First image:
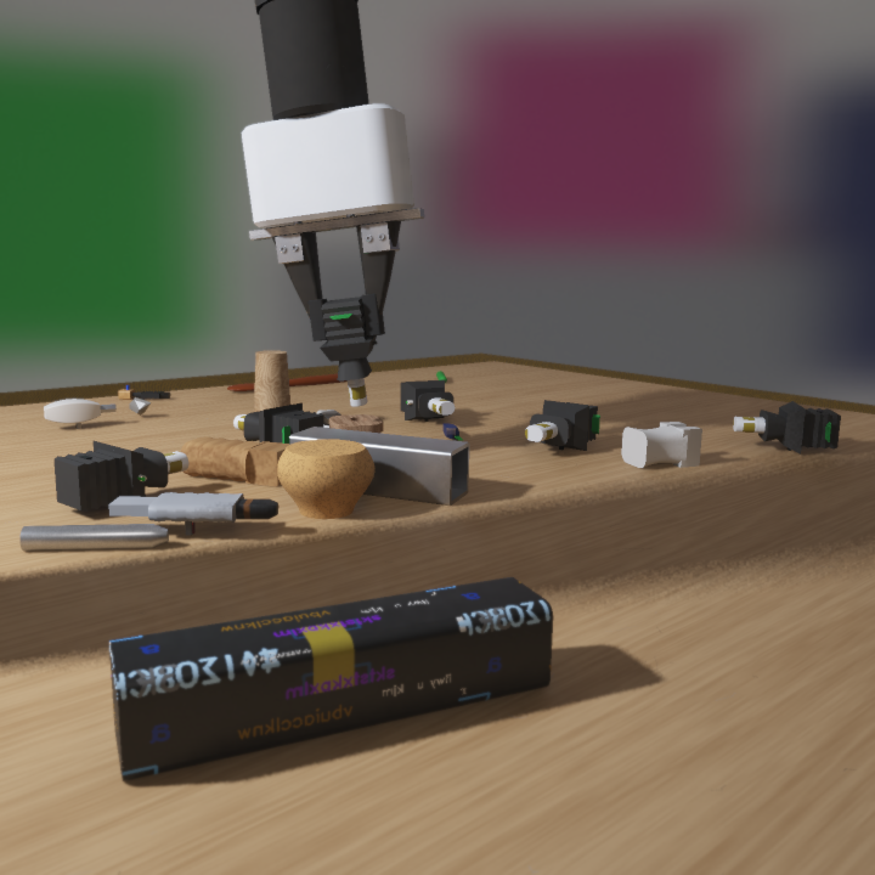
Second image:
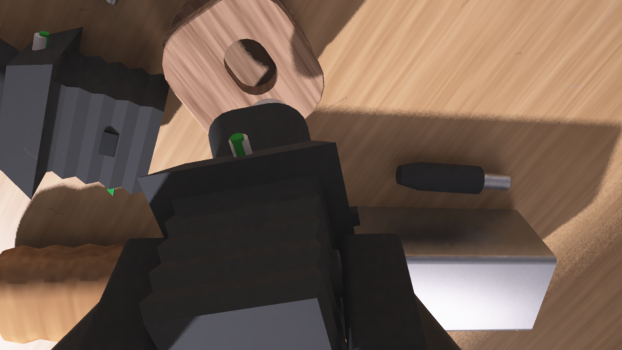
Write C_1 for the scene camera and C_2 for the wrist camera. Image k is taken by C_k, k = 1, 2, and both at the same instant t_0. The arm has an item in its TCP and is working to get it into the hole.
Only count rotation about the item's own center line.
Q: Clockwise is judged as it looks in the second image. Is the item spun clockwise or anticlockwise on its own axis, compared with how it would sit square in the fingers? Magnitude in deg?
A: Anticlockwise, 11°

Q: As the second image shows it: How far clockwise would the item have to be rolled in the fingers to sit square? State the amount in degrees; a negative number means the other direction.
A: 11

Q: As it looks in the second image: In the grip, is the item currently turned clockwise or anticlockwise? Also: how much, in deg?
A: Anticlockwise, 11°
